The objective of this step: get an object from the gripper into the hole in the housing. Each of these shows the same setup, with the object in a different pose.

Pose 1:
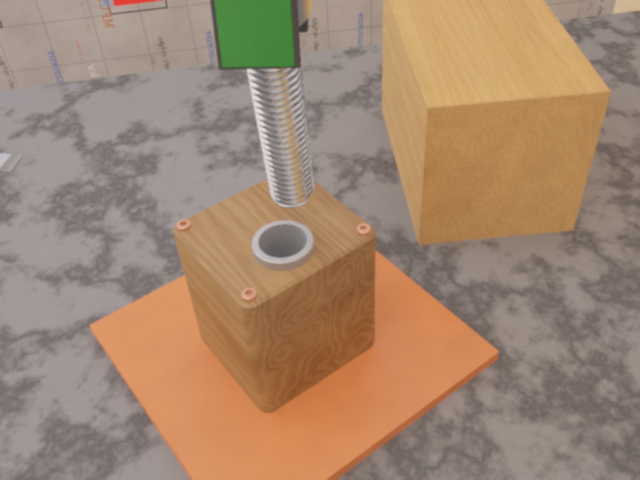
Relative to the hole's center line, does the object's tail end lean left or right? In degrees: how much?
Left, 2°
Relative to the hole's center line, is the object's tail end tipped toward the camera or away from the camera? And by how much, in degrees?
Toward, 11°
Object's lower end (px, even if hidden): [292, 191]
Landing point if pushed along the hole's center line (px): [294, 212]
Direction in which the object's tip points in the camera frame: [0.06, 0.57, 0.82]

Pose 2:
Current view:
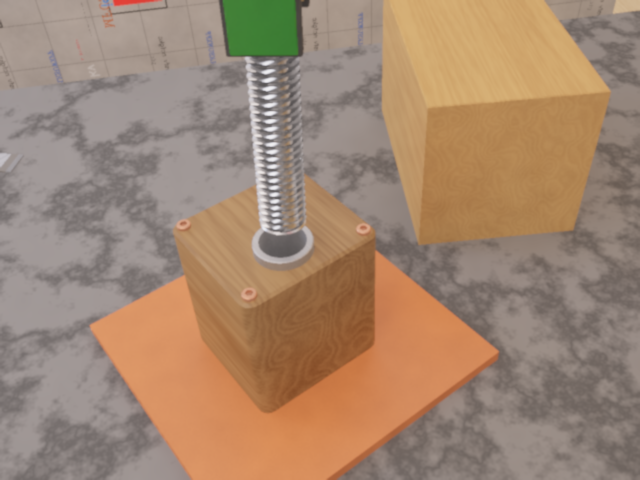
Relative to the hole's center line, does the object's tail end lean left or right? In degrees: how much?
Right, 2°
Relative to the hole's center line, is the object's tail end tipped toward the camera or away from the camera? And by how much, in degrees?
Away, 7°
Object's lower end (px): [283, 223]
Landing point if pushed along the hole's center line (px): [285, 243]
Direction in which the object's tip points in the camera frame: [0.02, 0.80, 0.60]

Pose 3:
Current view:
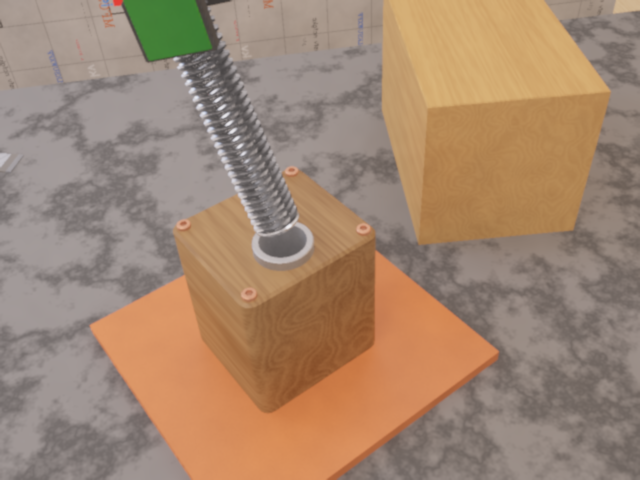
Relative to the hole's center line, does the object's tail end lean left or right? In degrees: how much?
Left, 16°
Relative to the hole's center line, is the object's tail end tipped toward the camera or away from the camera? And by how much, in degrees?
Away, 15°
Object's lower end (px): [278, 224]
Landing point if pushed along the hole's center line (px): [281, 254]
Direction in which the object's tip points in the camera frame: [0.34, 0.81, 0.48]

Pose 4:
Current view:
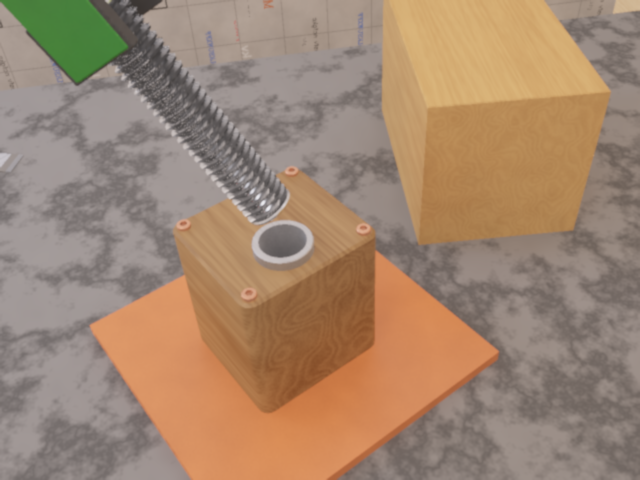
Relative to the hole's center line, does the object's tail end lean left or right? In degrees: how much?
Left, 30°
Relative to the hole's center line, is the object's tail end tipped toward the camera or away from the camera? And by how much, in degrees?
Away, 10°
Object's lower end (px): [271, 208]
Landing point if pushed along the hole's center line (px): [277, 261]
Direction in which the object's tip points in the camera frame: [0.56, 0.66, 0.51]

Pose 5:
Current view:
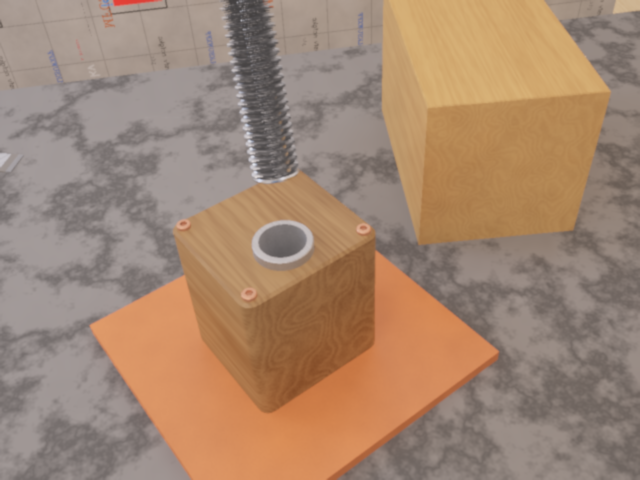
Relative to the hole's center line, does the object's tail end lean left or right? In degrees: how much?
Left, 3°
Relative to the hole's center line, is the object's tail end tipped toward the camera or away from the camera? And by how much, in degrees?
Away, 21°
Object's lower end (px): [276, 176]
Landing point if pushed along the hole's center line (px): [283, 236]
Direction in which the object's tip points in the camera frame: [0.14, 0.91, 0.38]

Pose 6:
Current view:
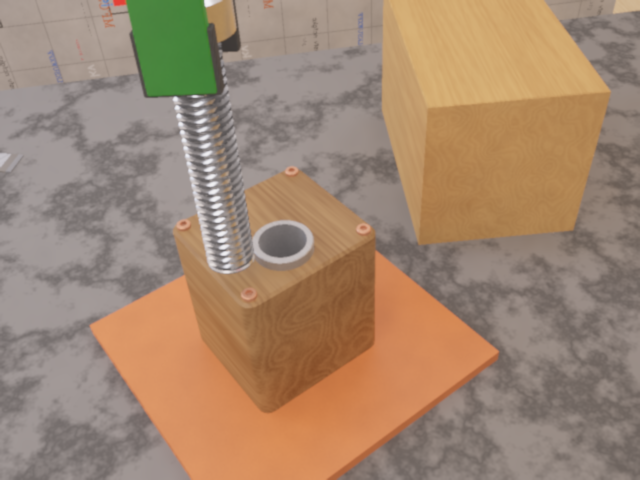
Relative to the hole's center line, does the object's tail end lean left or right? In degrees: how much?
0°
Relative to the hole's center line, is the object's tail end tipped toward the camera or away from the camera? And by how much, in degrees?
Away, 7°
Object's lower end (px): [231, 260]
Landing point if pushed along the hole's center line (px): [233, 269]
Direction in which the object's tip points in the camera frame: [0.07, 0.80, 0.59]

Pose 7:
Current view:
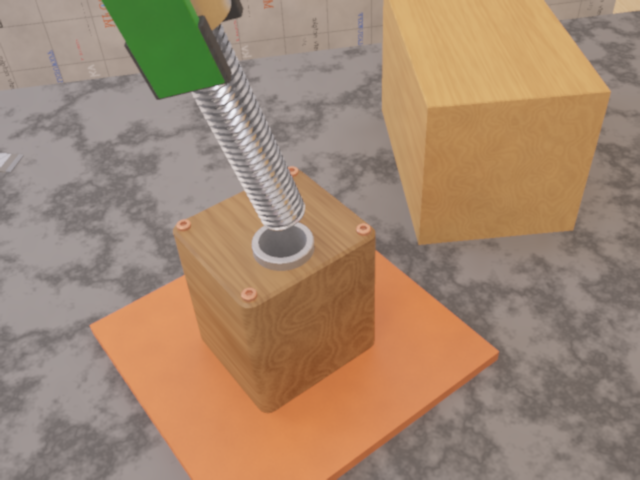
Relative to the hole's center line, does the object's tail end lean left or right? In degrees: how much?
Left, 15°
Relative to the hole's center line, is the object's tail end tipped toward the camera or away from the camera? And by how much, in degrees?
Toward, 4°
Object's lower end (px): [283, 213]
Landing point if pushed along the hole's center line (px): [286, 240]
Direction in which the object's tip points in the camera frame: [0.29, 0.62, 0.73]

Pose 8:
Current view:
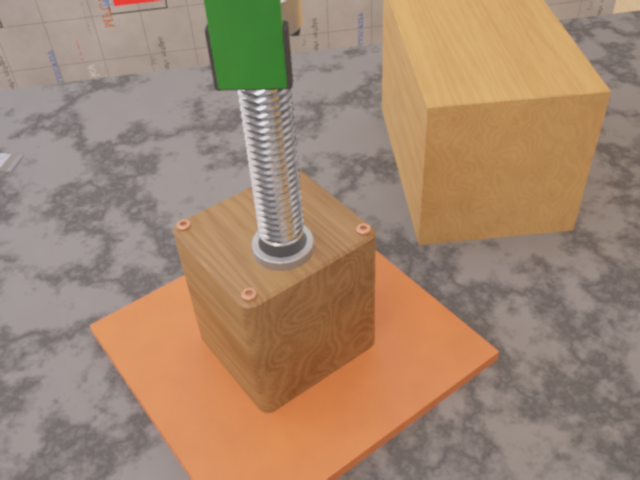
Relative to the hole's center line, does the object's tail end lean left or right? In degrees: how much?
0°
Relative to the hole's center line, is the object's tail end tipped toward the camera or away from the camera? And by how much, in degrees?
0°
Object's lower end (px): [281, 231]
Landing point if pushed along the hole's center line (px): [282, 240]
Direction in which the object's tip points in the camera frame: [0.05, 0.72, 0.69]
